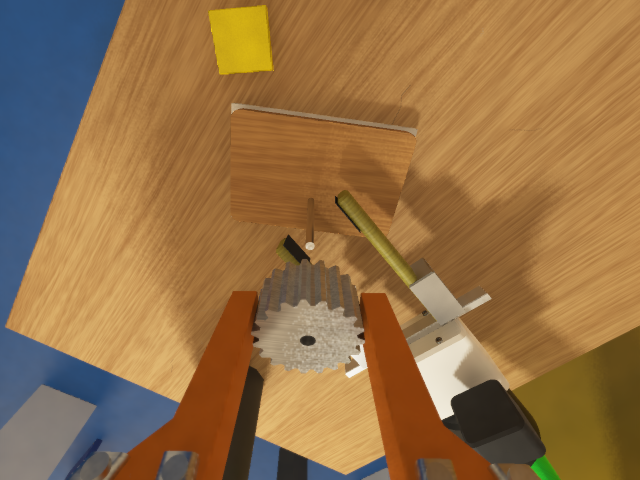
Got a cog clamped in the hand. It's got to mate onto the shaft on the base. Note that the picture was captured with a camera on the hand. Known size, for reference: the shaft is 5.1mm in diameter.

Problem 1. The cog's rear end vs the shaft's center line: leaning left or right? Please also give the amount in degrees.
0 deg

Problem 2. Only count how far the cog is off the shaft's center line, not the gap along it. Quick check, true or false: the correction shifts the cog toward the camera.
False

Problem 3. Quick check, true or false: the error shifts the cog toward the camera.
True

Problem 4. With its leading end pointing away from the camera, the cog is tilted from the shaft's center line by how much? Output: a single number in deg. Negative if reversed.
-4

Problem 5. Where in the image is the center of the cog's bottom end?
(308, 297)

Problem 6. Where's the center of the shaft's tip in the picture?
(310, 246)

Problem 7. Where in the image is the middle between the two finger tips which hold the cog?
(308, 306)

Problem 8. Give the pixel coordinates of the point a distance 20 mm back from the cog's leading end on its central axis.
(307, 339)

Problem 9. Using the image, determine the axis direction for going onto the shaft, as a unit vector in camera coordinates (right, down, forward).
[0.03, -0.47, 0.88]

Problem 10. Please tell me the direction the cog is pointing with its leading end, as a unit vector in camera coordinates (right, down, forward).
[0.03, -0.53, 0.85]

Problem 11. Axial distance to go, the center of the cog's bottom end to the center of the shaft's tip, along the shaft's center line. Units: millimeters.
46.3 mm

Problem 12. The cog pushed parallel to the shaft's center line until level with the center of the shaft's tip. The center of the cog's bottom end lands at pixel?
(309, 240)
